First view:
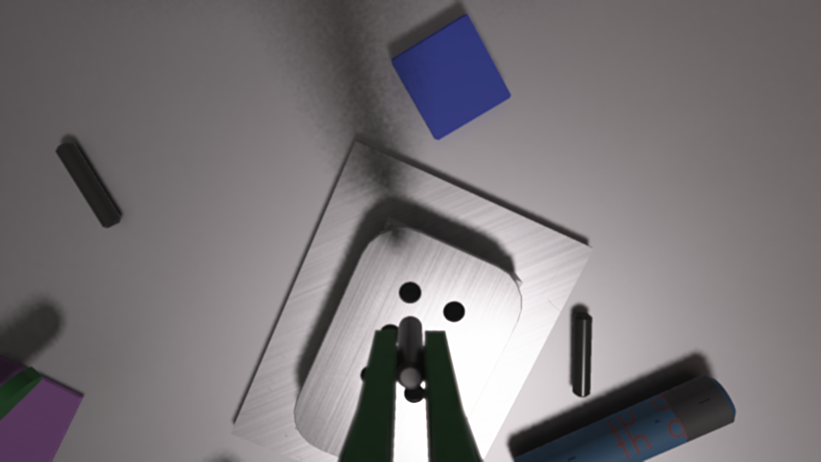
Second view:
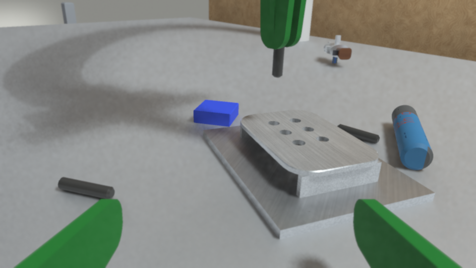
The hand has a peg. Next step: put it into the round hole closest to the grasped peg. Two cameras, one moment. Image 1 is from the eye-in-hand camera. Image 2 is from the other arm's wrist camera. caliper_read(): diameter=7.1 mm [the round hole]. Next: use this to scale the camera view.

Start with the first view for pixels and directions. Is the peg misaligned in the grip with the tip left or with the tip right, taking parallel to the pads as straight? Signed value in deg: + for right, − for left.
0
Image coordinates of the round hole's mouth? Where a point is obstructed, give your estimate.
[410, 292]
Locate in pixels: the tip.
[410, 325]
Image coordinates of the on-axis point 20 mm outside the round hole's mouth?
[410, 314]
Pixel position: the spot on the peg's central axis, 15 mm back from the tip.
[410, 349]
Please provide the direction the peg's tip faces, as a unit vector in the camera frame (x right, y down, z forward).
[0.00, -0.19, 0.98]
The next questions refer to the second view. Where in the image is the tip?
[277, 76]
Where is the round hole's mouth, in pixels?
[273, 123]
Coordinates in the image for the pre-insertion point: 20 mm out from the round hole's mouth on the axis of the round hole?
[275, 91]
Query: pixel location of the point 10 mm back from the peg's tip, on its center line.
[278, 59]
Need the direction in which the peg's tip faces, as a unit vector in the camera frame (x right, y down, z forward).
[-0.03, 0.92, 0.40]
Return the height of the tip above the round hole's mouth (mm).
28.6
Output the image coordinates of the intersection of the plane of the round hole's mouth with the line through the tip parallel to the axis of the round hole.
[273, 123]
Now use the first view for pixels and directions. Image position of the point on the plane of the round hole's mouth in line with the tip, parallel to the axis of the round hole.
[410, 292]
